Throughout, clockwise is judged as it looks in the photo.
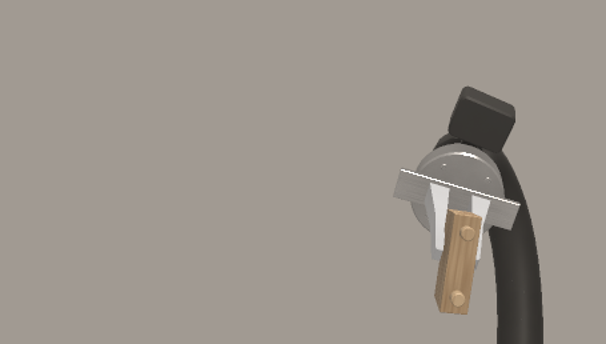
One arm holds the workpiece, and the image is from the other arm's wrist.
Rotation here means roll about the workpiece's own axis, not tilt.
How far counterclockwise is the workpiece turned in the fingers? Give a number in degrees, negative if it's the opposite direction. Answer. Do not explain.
8
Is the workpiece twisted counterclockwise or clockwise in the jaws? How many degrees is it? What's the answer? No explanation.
Counterclockwise, 8 degrees
